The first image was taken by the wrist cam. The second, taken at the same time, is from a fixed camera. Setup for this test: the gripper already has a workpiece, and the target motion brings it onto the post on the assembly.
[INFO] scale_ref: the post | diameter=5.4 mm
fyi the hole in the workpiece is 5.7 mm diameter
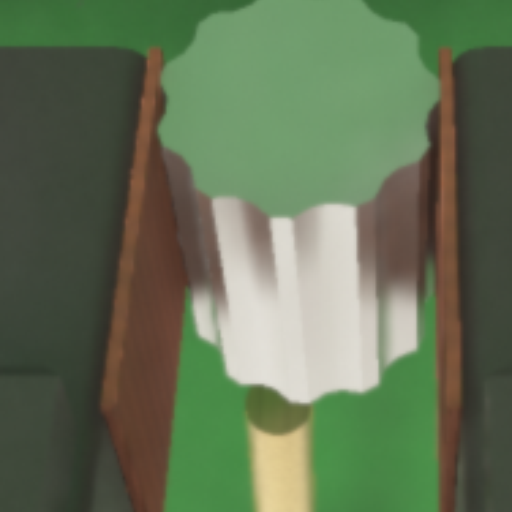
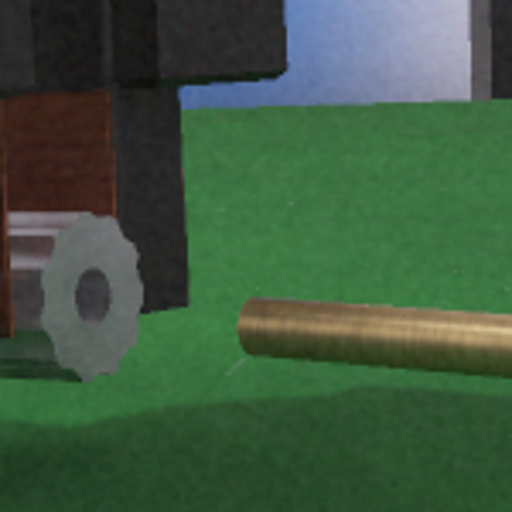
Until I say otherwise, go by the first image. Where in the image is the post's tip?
[278, 403]
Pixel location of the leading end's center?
[313, 289]
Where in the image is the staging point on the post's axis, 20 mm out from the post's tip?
[271, 283]
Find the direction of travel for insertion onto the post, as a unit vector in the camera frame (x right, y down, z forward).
[-0.03, 0.64, 0.76]
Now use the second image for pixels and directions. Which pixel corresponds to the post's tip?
[255, 326]
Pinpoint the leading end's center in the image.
[93, 296]
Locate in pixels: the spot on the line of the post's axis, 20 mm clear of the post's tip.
[85, 312]
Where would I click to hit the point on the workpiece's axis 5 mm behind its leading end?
[52, 295]
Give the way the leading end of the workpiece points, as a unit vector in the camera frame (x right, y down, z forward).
[0.76, -0.02, -0.65]
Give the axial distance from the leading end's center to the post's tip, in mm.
21.4
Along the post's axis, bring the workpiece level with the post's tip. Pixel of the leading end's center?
[274, 309]
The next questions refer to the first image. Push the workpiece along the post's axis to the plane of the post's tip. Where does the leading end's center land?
[315, 418]
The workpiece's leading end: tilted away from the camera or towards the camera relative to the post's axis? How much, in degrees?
2° towards
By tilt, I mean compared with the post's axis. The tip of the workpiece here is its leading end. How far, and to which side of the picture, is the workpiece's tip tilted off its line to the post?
2° to the right
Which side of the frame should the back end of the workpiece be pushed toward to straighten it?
Right
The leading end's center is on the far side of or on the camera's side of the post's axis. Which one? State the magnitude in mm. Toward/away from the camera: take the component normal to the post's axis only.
1.4 mm to the camera's side
